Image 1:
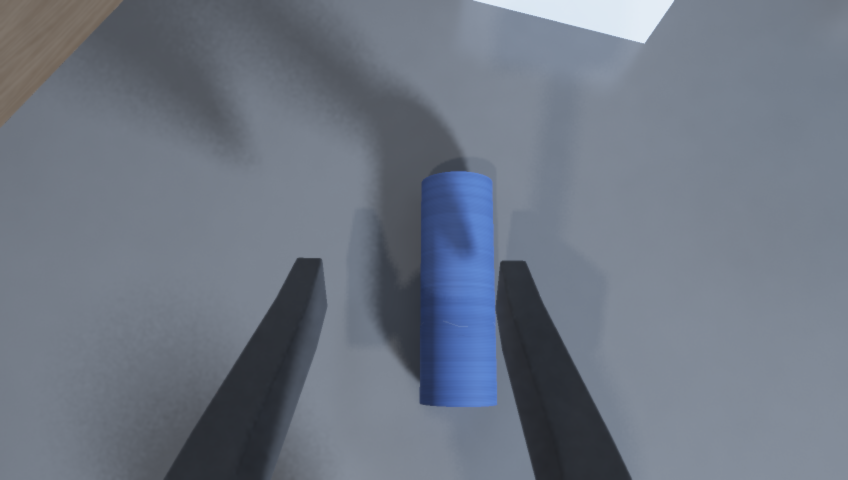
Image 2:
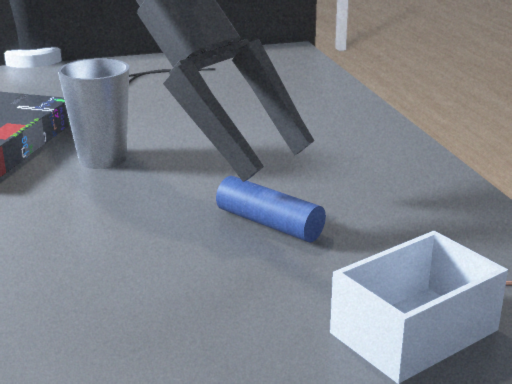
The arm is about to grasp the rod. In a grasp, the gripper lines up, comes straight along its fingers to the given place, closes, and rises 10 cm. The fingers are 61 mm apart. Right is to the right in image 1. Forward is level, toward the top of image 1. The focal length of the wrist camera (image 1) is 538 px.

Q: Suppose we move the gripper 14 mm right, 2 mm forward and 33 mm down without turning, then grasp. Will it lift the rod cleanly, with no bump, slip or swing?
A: Yes
